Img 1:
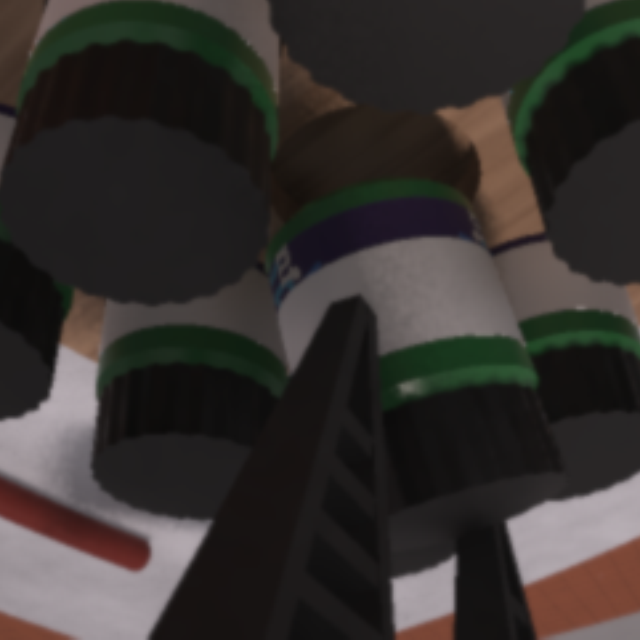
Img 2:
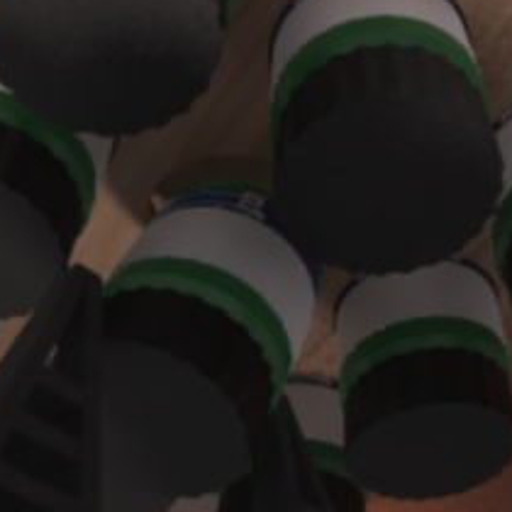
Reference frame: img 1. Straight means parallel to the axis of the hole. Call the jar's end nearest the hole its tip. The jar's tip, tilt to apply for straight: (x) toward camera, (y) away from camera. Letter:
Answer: y

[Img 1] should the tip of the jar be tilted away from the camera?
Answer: yes

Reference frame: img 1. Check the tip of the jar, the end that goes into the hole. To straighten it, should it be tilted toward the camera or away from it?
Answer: Away from it

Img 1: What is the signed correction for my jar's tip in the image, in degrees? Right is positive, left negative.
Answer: 10°

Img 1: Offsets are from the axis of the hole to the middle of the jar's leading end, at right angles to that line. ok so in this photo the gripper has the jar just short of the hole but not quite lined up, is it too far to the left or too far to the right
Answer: too far to the left

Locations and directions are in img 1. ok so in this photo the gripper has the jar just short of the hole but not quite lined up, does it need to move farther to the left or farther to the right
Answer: farther to the right
